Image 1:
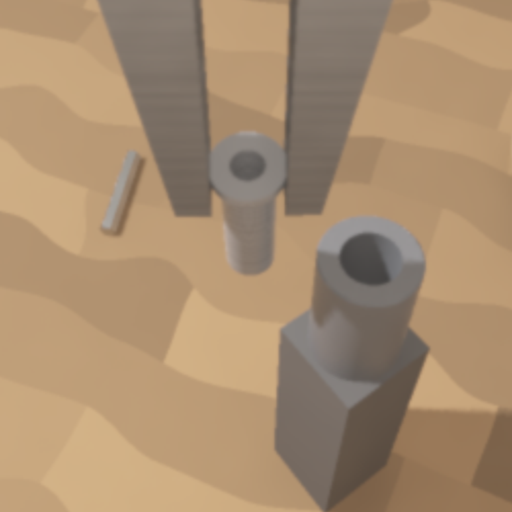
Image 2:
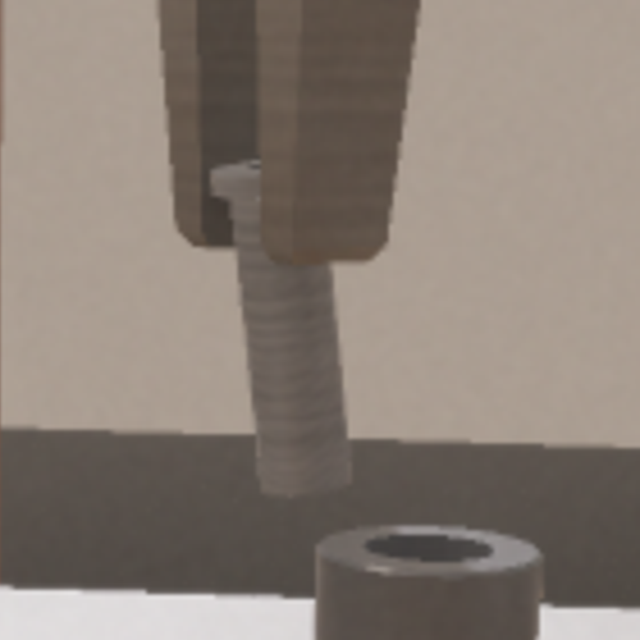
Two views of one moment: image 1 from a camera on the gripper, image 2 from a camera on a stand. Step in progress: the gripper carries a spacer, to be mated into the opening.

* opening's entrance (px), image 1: (370, 258)
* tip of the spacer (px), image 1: (250, 253)
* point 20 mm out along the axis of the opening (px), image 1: (385, 190)
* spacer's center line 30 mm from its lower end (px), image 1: (247, 165)
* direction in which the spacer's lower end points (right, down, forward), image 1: [0.02, 0.48, 0.88]
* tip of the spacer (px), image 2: (306, 484)
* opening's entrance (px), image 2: (429, 547)
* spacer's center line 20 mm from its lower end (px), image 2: (285, 275)
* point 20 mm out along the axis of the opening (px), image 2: (439, 318)
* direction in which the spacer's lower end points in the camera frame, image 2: [0.11, 0.95, 0.30]
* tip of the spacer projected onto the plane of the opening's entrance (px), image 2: (305, 502)
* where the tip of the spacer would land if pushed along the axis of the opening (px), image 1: (250, 258)

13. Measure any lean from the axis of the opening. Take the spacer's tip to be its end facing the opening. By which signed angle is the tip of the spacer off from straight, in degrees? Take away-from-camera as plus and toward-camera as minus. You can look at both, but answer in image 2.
+4°

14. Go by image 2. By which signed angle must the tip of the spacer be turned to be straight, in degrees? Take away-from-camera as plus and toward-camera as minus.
-4°

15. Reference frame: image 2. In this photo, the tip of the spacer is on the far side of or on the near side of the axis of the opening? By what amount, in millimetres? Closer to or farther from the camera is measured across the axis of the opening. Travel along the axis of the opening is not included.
far side, 18.6 mm

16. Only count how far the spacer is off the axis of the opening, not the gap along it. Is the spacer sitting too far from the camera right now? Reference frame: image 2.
Yes

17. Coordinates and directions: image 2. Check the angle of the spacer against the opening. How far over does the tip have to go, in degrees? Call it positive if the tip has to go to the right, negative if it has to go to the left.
-7°

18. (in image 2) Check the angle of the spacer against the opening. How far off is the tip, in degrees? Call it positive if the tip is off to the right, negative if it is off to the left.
+7°
